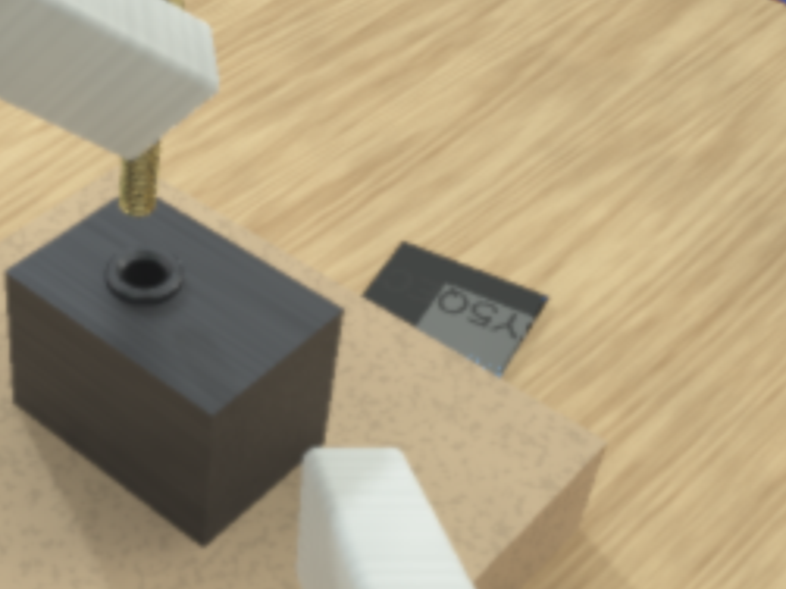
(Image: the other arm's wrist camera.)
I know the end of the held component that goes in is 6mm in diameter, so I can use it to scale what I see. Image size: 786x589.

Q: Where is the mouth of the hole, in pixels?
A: (144, 269)
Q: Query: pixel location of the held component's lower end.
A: (137, 203)
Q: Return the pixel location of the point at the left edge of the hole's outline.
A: (121, 269)
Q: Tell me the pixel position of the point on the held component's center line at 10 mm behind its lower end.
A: (140, 162)
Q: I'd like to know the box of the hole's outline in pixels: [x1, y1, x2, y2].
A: [121, 254, 167, 285]
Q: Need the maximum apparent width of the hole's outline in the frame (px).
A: 46
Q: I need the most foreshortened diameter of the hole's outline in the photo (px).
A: 31
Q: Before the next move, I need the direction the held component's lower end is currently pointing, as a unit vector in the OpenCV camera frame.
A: [0.02, 0.59, 0.81]
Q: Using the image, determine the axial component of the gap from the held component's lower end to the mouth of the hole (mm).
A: 9.8
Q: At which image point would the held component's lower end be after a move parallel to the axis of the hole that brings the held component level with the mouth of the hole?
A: (136, 250)
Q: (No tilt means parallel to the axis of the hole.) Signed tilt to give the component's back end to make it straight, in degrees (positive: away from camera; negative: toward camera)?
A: +13°
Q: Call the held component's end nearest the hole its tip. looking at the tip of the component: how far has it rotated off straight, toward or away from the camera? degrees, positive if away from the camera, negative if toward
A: +13°
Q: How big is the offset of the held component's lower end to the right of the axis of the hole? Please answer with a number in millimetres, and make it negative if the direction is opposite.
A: -1.2
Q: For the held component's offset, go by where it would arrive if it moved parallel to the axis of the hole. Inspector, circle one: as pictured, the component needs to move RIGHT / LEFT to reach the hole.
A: Right
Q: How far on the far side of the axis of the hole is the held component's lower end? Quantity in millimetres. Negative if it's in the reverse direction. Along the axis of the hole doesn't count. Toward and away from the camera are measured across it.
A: 4.6
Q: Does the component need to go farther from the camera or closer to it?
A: Closer to the camera, by 4.6 mm.
